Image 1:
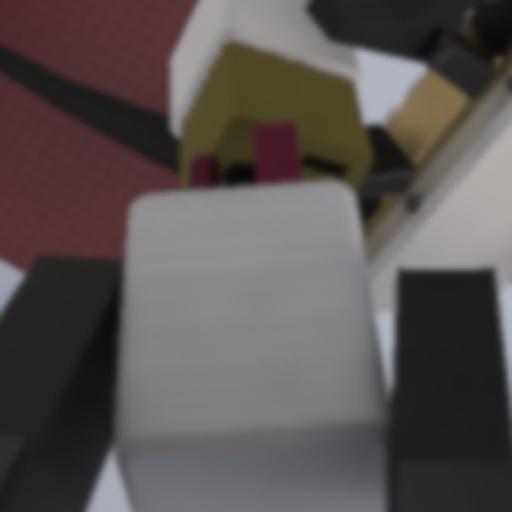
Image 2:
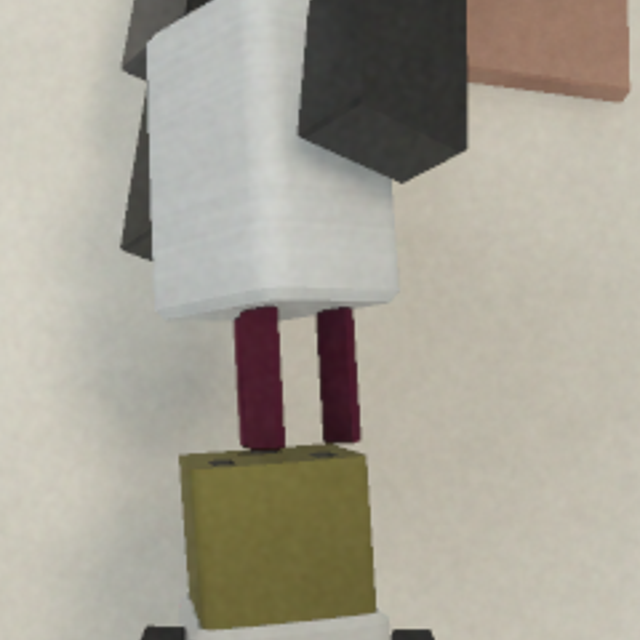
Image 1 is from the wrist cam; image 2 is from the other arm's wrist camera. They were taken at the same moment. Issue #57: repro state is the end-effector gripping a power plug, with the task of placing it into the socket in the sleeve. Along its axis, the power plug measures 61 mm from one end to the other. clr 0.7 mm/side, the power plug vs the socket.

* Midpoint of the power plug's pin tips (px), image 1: [243, 161]
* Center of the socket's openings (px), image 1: [276, 186]
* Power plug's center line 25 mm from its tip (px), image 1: [248, 279]
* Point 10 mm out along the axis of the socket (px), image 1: [282, 231]
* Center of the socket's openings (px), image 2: [266, 455]
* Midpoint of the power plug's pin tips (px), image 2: [281, 447]
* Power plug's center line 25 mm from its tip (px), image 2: [271, 264]
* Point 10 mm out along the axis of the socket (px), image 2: [261, 378]
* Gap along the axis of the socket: 0.4 mm
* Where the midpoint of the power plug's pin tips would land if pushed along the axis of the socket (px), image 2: [282, 450]
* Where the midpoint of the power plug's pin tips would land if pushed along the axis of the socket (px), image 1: [243, 159]
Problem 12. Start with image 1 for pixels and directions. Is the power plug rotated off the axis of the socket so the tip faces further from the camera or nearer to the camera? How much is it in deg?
2° further
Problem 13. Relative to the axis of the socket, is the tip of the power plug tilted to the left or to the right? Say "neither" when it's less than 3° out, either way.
neither
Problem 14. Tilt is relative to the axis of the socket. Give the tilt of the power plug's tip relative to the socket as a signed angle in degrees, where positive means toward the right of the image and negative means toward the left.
+2°
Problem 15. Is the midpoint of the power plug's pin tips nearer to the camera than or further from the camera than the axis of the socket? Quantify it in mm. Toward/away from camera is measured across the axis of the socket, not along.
6.0 mm nearer
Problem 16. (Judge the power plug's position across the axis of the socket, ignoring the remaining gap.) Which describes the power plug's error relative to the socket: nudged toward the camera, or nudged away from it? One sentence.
It's nudged toward the camera.
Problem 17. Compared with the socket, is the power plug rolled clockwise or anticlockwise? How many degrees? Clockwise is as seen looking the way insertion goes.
28° anticlockwise
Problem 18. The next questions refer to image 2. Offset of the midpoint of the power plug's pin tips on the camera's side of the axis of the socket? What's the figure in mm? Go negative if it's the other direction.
-7.3
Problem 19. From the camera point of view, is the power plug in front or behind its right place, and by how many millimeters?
Behind, 7.3 mm
